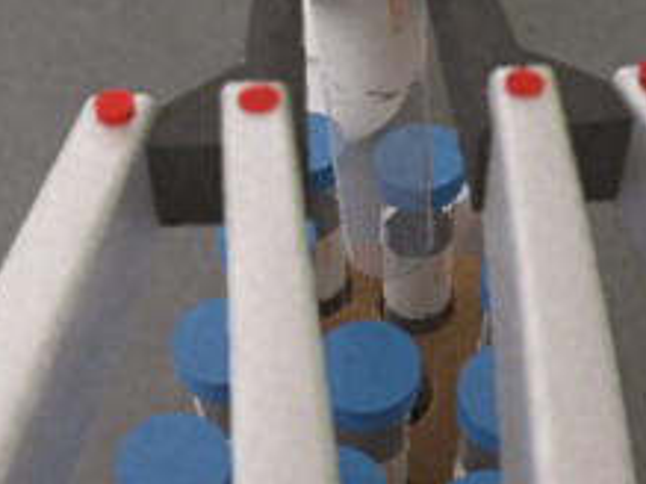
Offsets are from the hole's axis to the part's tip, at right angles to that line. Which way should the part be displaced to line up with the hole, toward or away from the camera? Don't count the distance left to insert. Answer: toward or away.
away

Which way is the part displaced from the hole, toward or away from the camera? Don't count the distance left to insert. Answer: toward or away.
toward

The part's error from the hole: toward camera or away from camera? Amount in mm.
Toward camera, 2.4 mm.

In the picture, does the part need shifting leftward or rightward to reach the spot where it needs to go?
It needs shifting rightward.

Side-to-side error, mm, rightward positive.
-1.5 mm

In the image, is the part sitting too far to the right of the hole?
No

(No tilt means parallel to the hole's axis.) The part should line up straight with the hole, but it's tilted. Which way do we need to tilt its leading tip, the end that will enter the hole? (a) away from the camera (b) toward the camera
b

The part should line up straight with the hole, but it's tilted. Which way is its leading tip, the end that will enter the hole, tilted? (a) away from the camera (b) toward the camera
a

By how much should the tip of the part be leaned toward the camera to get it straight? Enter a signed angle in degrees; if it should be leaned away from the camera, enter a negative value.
3.2°

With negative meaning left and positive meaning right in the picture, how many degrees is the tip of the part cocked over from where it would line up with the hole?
2.2°
